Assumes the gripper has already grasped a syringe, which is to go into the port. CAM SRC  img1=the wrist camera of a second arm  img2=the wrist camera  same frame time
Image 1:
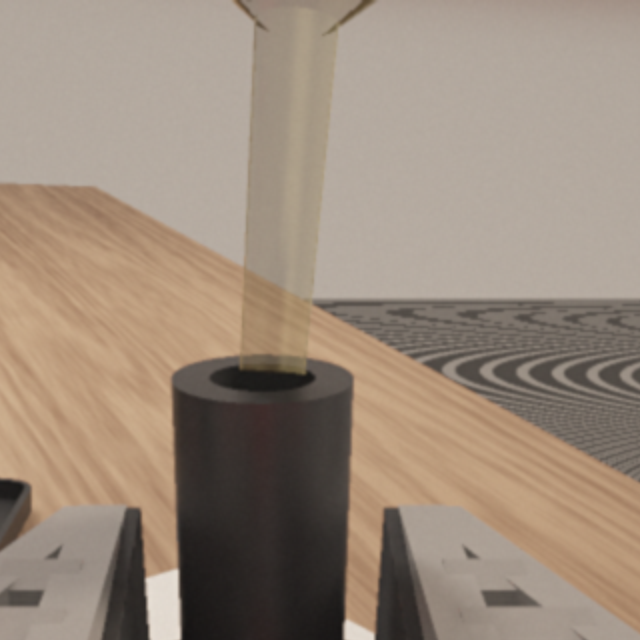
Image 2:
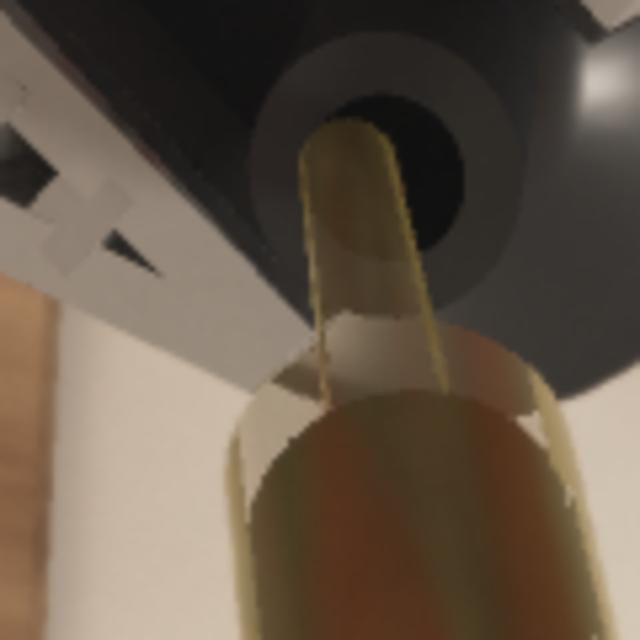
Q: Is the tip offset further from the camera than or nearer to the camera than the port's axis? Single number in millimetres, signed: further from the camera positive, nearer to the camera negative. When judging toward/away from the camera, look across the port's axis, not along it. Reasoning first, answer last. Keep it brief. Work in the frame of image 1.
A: Image 1: tip at [272, 371], port at [262, 377]
Image 2: tip at [347, 164], port at [385, 178]
Let g be the gap along the axis, d the offset away from image 1's camera, and s the offset to the right in image 1
s ≈ 0.6 mm
In image 1 it looks 0.3 mm out along the axis: 0.96 g + 0.26 d = 0.3
In image 2 it looks -1.5 mm across the axis (right is positive): 0.9 d - 0.44 s = -1.5
Solving: g = 0.7 mm, d = -1.4 mm
Final answer: -1.4
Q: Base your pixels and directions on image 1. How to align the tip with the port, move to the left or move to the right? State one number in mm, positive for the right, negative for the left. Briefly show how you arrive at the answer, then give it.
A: Tip at [272, 371], port at [262, 377]
Gap along the axis ≈ 0.7 mm
Pushed straight in, it lands at [272, 383]
Its miss has a component of 9.7 px to the right
Scale that way ≈ 17.51 px/mm
Offset = 9.7 / 17.51 = 0.6 mm
Final answer: -0.6
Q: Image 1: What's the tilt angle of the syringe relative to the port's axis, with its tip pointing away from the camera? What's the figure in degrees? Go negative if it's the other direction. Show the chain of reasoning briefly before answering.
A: If it were straight, the syringe would be seen about 75° from end-on
It's seen about 92° from end-on
Its tail end leans 92 - 75 = 17° further from the camera, so its tip points nearer to the camera
Final answer: -17
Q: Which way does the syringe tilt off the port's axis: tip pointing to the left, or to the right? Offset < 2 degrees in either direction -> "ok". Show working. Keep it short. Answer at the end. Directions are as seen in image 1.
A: Tip at [272, 371]
10 mm back along its center line: [285, 187]
If it were straight, that would be at [273, 184]
The difference has a component of 12.6 px to the right
At about 18.6 px/mm, that's 12.6 / 18.6 = 0.7 mm
Its tail end leans asin(0.7 / 10) = 4° that way, so its tip points to the left
Final answer: left
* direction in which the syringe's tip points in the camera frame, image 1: [-0.07, 0.99, 0.13]
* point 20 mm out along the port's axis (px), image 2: [340, 319]
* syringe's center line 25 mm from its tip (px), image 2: [411, 539]
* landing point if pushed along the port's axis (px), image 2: [348, 160]
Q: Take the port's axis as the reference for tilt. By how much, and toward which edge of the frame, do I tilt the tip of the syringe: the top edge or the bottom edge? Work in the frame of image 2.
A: 15° toward the bottom edge
